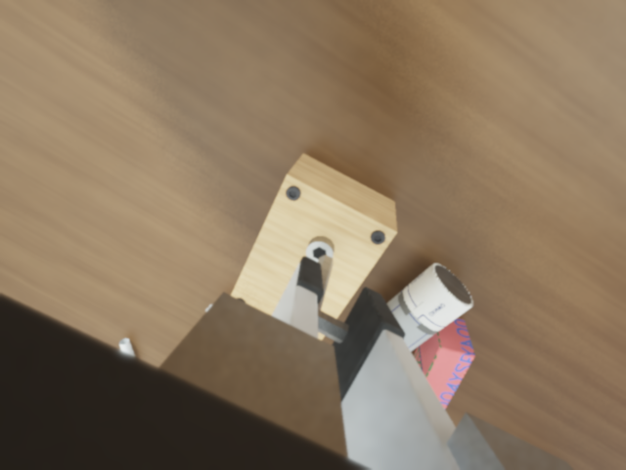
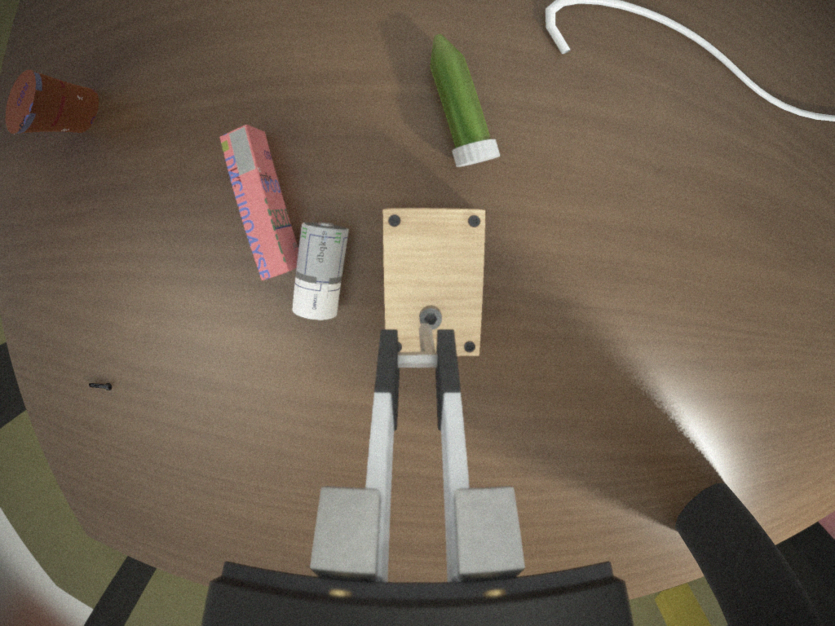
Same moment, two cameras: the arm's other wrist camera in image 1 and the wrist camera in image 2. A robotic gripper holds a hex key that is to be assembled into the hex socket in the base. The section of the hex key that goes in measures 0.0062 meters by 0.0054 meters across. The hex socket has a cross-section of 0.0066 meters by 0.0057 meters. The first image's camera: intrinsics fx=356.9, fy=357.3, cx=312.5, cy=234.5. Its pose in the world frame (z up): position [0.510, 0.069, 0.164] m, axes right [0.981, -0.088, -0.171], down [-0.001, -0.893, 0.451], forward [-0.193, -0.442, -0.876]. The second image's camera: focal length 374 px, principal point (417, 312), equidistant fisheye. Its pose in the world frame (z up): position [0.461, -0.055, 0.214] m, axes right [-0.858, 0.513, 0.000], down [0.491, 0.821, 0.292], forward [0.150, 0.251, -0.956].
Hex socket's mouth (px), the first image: (319, 253)
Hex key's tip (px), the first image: (326, 261)
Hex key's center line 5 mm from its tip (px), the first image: (324, 267)
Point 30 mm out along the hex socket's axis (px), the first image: (305, 297)
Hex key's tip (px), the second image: (425, 328)
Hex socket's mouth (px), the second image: (430, 319)
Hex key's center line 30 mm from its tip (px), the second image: (428, 354)
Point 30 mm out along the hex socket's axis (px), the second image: (433, 341)
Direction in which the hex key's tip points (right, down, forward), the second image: [-0.03, -0.32, 0.95]
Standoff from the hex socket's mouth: 0.7 cm
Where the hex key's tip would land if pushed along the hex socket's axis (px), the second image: (424, 323)
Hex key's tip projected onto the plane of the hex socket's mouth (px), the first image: (328, 252)

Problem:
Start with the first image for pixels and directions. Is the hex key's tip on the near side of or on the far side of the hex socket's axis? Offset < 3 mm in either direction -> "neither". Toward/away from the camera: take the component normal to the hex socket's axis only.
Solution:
neither

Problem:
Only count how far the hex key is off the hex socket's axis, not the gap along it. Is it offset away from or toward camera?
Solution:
Toward

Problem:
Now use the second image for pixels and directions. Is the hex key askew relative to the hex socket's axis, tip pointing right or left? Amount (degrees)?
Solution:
Left, 1 deg

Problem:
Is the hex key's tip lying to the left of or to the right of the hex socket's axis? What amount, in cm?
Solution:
Left, 0.3 cm

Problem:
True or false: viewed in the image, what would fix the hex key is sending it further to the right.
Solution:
True

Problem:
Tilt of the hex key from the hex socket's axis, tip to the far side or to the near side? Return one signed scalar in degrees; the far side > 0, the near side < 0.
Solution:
-2

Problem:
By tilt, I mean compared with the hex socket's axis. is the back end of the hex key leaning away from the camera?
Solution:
yes
